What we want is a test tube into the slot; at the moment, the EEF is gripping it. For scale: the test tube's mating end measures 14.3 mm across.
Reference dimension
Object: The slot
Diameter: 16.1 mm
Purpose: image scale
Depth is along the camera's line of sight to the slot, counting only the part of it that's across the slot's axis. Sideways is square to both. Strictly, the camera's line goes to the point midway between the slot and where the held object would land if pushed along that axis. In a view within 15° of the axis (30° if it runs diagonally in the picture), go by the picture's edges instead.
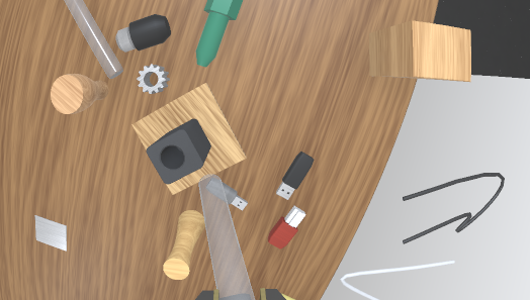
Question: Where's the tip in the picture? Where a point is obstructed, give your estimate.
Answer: [210, 183]
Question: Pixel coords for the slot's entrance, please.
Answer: [172, 158]
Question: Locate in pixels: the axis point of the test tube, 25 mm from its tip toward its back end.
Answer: [215, 207]
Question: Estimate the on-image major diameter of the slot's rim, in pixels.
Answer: 24
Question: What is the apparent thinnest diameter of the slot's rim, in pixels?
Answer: 23
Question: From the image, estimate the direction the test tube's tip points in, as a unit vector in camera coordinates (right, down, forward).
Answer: [-0.19, -0.47, 0.86]
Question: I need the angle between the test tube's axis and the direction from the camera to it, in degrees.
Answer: 34
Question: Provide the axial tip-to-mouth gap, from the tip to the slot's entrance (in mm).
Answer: 13.7
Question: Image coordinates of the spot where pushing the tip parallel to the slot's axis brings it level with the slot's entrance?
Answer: [212, 176]
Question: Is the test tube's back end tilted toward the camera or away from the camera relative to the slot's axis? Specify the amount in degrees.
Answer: 7 degrees away
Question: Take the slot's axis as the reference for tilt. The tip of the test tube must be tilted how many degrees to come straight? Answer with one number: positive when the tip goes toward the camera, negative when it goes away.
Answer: -7°
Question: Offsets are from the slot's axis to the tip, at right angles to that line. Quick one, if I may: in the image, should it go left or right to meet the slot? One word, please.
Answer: left
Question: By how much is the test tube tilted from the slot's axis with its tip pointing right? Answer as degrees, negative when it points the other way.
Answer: -17
